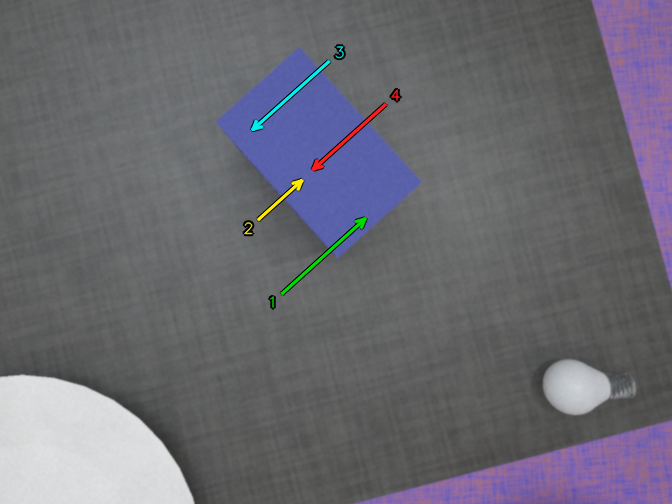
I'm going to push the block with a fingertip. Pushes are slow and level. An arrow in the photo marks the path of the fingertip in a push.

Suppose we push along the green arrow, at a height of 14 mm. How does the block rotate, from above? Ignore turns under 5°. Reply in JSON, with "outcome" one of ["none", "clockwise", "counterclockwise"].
{"outcome": "counterclockwise"}
